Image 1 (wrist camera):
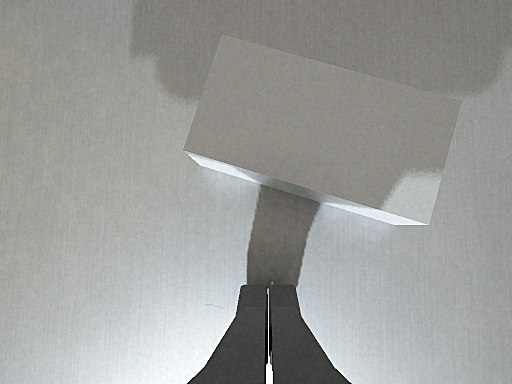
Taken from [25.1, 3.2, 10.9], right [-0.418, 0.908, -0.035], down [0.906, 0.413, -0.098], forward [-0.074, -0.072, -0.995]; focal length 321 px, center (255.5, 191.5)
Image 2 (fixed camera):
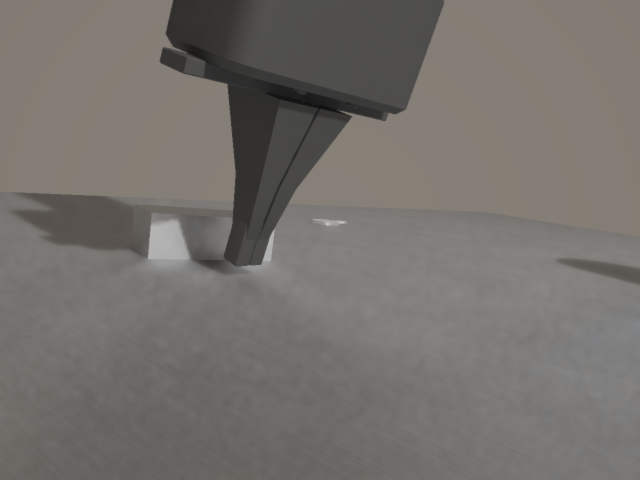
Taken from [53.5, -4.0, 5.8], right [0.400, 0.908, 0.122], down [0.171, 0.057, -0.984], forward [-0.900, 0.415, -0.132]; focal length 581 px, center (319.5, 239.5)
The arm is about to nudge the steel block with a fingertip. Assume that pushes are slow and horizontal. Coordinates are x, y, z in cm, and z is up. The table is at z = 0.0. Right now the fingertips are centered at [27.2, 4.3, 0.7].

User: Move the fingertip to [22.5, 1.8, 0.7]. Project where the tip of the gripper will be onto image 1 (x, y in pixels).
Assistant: [258, 134]

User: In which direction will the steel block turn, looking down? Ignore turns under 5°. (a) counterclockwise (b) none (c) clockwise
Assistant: c
